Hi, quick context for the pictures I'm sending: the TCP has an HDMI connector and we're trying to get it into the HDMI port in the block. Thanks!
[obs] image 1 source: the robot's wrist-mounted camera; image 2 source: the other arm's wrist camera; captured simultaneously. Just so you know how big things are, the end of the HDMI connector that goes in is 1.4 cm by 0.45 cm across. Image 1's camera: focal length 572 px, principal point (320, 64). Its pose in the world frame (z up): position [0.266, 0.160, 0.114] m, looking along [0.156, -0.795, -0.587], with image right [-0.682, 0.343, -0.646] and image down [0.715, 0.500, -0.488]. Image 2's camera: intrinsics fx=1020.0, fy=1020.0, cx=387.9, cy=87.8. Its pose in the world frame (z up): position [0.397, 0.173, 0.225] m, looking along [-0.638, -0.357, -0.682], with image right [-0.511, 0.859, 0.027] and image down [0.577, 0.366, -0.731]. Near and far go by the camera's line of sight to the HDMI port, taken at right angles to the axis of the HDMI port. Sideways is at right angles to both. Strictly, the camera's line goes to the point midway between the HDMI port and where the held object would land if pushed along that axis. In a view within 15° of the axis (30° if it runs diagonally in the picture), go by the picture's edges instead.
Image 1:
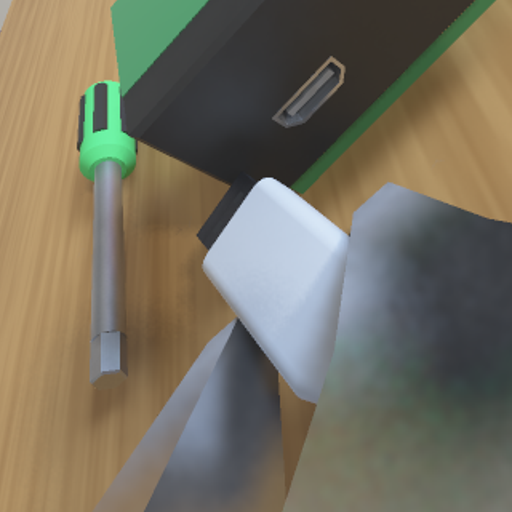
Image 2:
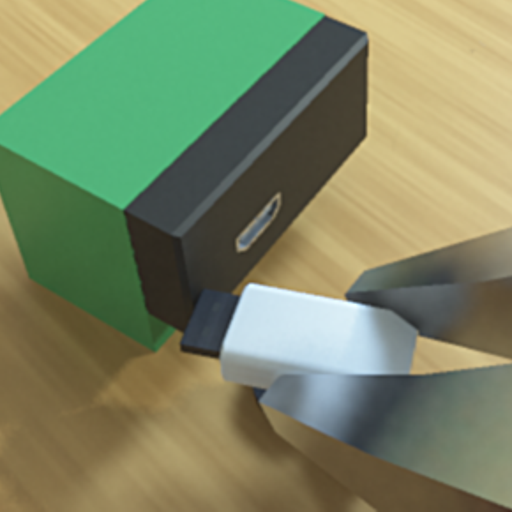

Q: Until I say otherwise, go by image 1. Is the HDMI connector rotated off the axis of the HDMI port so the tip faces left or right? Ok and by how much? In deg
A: Left, 17°

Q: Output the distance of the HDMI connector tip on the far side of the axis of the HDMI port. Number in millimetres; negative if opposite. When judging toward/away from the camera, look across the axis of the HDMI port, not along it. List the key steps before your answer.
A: Image 1: tip at (226, 207), HDMI port at (312, 95)
Image 2: tip at (191, 322), HDMI port at (258, 224)
Let g be the gap along the axis, d the offset away from image 1's camera, and s the offset to the right in image 1
s ≈ -22.3 mm
In image 1 it looks 9.4 mm out along the axis: 0.64 g + 0.76 d + 0.13 s = 9.4
In image 2 it looks -2.9 mm out along the axis: 0.91 g + 0.2 d + 0.36 s = -2.9
Solving: g = 2.6 mm, d = 14.0 mm
=> 14.0

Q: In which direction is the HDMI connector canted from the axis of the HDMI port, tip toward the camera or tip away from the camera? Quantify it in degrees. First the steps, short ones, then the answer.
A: If it were straight, the HDMI connector would be seen about 46° from end-on
It's seen about 38° from end-on
Its tail end leans 46 - 38 = 8° toward the camera, so its tip points away from the camera
=> Away, 8°
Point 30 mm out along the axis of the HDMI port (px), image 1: (384, 212)
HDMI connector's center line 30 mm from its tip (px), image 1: (315, 297)
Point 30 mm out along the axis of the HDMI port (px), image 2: (376, 284)
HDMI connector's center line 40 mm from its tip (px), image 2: (386, 360)
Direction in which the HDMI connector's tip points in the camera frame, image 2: [-0.98, -0.16, 0.12]
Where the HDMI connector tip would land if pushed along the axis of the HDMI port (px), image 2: (182, 316)
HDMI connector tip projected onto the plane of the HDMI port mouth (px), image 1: (224, 198)

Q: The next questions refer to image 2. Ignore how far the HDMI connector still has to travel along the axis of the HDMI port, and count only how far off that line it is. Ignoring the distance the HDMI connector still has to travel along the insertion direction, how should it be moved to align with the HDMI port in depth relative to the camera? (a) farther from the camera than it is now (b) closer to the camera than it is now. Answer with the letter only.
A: a

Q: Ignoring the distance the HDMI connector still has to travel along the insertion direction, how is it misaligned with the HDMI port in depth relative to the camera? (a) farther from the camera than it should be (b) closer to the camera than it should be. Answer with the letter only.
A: b
